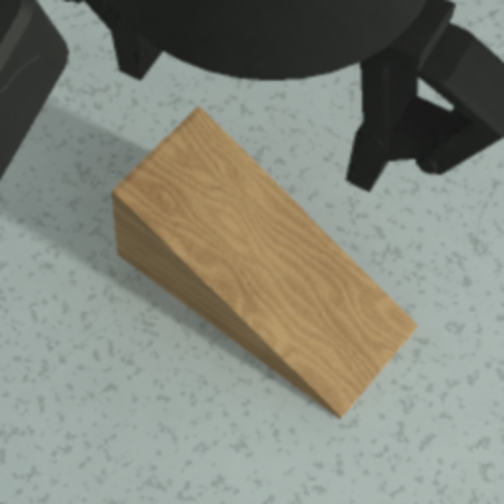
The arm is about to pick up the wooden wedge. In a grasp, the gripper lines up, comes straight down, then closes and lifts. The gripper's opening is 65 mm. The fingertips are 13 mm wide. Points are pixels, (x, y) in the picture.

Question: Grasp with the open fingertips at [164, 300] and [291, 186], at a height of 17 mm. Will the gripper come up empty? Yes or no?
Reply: No
